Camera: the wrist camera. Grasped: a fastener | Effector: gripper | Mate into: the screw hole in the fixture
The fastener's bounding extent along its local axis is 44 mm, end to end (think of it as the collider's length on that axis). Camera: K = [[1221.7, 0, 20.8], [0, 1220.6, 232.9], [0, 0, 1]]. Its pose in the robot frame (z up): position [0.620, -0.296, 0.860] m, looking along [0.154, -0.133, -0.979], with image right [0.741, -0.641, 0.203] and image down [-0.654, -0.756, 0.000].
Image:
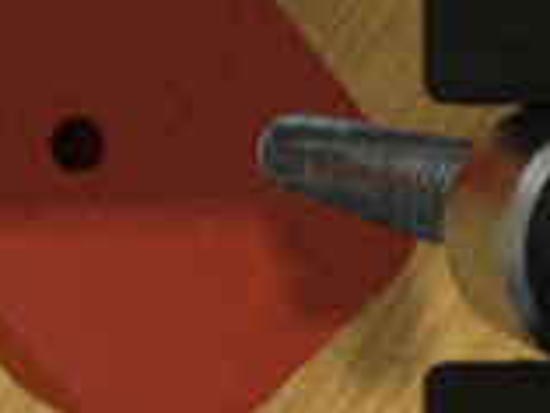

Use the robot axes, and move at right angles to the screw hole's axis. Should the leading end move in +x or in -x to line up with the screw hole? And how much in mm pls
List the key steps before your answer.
Move down in the image ≈ -4.6 mm, along [-0.48, -0.88, 0.00]
Move away from the camera ≈ -5.0 mm, along [0.88, -0.48, 0.00]
x: -4.6 × -0.48 + -5.0 × 0.88 = -2.2 mm
Answer: -x, 2.2 mm
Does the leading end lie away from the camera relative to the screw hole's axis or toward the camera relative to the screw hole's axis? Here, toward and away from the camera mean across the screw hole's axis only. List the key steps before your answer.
Leading end at (295, 151), screw hole at (77, 144)
Gap along the axis ≈ 42.5 mm
Pushed straight in, it lands at (130, 176)
Its miss has a component of 44.4 px away from the camera
Scale that way ≈ 8.92 px/mm
Offset = 44.4 / 8.92 = 5.0 mm
Answer: Away
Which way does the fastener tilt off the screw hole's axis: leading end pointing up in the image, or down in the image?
Up
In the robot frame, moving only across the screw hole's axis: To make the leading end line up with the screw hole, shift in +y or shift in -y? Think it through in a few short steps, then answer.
Move down in the image ≈ -4.6 mm, along [-0.48, -0.88, 0.00]
Move away from the camera ≈ -5.0 mm, along [0.88, -0.48, 0.00]
y: -4.6 × -0.88 + -5.0 × -0.48 = 6.4 mm
Answer: +y
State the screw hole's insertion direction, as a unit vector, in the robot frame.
[0.00, 0.00, -1.00]
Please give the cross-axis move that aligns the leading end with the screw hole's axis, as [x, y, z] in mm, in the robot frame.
[-2.2, 6.4, 0.0]
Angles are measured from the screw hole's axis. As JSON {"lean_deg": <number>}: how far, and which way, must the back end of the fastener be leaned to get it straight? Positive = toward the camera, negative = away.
{"lean_deg": -8}
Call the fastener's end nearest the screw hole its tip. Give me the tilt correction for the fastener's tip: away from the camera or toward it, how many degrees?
Toward the camera, 8°
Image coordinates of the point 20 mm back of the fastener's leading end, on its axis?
(404, 180)
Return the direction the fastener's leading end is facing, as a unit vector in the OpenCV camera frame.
[-0.10, -0.15, 0.98]
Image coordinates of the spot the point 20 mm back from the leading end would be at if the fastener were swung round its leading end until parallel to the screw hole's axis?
(439, 128)
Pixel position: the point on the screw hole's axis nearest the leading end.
(221, 103)
